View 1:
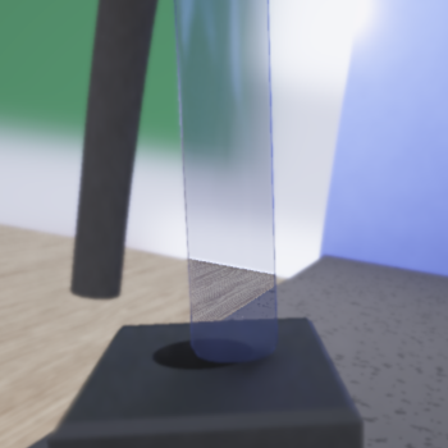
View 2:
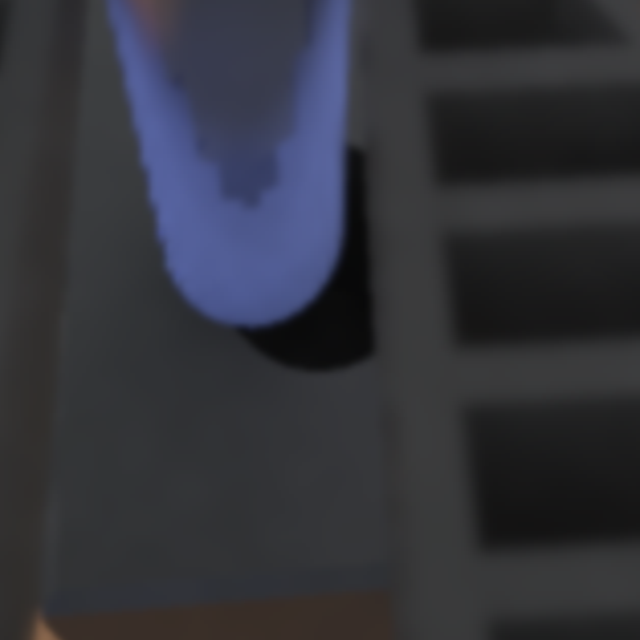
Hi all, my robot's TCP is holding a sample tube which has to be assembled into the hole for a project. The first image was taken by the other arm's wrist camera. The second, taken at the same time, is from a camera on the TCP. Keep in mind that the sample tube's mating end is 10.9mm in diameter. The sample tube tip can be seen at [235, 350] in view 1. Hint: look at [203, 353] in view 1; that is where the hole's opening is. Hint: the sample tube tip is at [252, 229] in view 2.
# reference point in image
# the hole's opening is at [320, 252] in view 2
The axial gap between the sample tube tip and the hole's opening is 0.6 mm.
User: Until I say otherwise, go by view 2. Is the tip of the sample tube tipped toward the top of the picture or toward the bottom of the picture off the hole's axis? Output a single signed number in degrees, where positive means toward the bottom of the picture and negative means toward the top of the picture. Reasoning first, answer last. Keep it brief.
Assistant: Tip at [252, 229]
30 mm back along its center line: [237, 67]
If it were straight, that would be at [237, 67]
The difference has a component of 0.0 px toward the top of the picture
At about 20.89 px/mm, that's 0.0 / 20.89 = 0.0 mm
Its back end leans asin(0.0 / 30) = 0° that way
Final answer: 0

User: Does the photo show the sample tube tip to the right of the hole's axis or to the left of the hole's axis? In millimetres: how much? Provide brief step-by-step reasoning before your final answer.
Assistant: Tip at [252, 229], hole at [320, 252]
Gap along the axis ≈ 0.6 mm
Pushed straight in, it lands at [252, 232]
Its miss has a component of 68.8 px to the left
Scale that way ≈ 16.5 px/mm
Offset = 68.8 / 16.5 = 4.2 mm
Final answer: 4.2 mm left
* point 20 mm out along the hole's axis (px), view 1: [195, 196]
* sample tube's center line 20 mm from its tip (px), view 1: [229, 190]
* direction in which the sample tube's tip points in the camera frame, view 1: [0.02, 0.98, 0.20]
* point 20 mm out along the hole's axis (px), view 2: [321, 154]
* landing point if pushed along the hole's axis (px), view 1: [235, 354]

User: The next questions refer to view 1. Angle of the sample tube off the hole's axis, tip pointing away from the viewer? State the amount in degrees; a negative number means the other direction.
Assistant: 0
